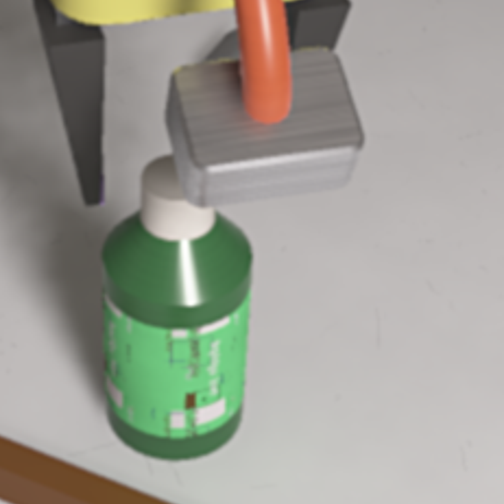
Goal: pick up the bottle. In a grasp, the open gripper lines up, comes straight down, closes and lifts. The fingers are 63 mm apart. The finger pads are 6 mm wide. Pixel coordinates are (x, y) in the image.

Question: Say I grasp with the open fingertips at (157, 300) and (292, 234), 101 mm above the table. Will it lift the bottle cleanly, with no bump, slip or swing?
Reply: No
